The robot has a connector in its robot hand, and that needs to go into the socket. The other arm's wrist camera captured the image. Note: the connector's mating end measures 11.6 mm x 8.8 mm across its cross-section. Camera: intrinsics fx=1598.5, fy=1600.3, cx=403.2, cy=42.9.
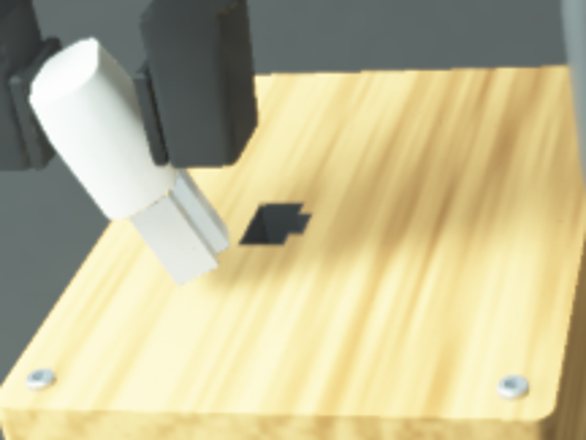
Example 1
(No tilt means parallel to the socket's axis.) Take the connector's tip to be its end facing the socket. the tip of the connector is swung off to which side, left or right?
right
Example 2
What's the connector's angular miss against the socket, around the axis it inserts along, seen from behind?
20 degrees counterclockwise
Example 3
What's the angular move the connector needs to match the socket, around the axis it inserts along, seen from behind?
20 degrees clockwise
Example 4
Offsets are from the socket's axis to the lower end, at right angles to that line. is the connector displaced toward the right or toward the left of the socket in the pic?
toward the left
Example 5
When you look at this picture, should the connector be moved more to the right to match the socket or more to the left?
right
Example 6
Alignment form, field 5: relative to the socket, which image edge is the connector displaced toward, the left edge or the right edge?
Left edge
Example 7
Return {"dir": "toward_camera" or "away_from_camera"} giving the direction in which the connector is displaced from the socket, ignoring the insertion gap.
{"dir": "toward_camera"}
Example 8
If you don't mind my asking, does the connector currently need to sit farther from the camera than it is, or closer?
farther
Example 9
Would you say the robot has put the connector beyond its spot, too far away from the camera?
No
